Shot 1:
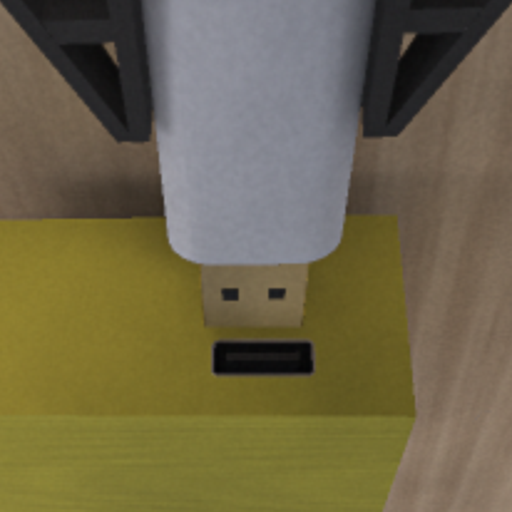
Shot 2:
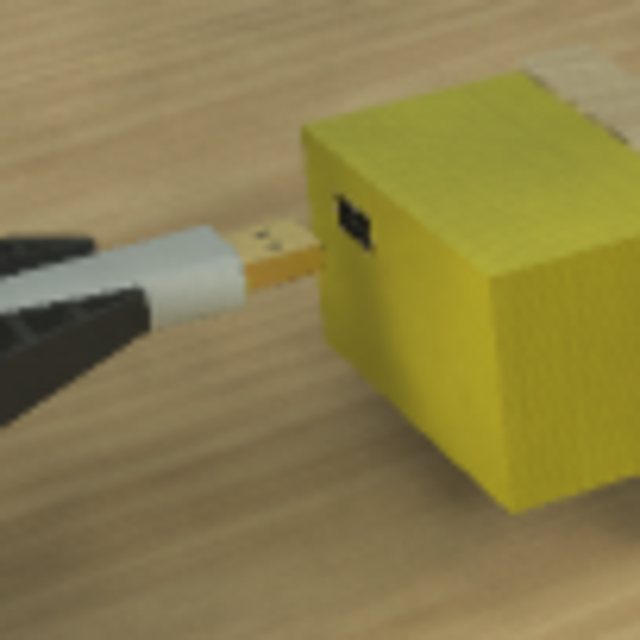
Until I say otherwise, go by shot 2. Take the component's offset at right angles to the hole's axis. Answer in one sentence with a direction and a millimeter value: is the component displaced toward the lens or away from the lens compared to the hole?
It is displaced 1.0 mm toward the lens.
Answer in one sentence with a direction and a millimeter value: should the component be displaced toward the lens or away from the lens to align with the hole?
It should be displaced 1.0 mm away from the lens.
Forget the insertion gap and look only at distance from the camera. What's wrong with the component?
Too close to the camera.
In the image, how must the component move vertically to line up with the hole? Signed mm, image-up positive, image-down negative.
+1.2 mm
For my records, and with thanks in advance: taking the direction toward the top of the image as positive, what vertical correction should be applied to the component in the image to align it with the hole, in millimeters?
+1.2 mm
